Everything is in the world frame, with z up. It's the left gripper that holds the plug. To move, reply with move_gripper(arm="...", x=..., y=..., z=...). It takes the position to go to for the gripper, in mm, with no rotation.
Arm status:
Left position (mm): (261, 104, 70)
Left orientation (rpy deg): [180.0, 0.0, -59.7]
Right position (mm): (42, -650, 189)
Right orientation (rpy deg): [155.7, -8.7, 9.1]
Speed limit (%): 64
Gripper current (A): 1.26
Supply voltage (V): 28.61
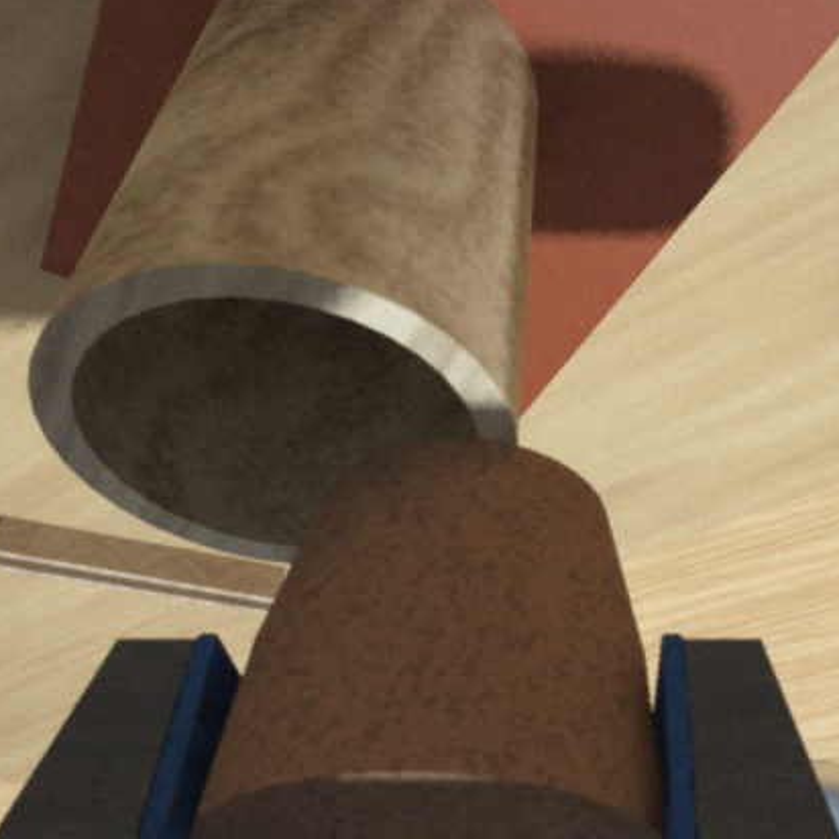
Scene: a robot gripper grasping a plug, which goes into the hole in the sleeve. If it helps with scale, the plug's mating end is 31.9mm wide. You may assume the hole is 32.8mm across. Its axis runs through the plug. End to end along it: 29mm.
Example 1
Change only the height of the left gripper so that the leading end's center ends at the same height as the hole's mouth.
move_gripper(arm="left", x=261, y=104, z=70)
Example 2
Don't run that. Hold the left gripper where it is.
move_gripper(arm="left", x=261, y=104, z=70)
